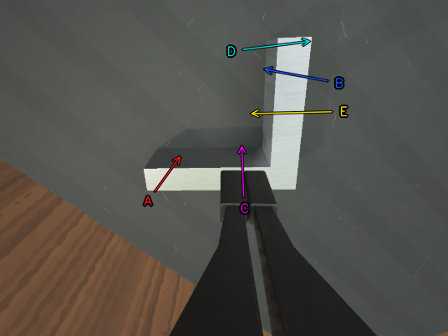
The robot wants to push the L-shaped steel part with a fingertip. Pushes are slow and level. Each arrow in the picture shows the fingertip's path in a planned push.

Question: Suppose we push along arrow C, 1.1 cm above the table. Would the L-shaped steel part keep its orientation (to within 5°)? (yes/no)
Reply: yes
